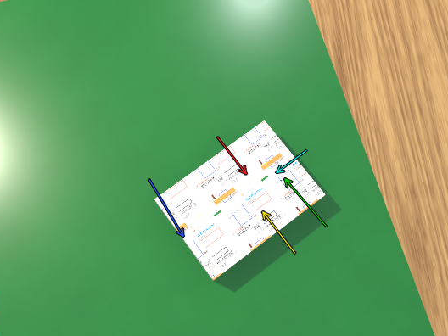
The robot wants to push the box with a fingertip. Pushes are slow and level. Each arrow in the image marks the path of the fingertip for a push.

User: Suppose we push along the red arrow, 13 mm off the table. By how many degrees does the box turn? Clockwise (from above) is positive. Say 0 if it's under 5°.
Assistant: 22
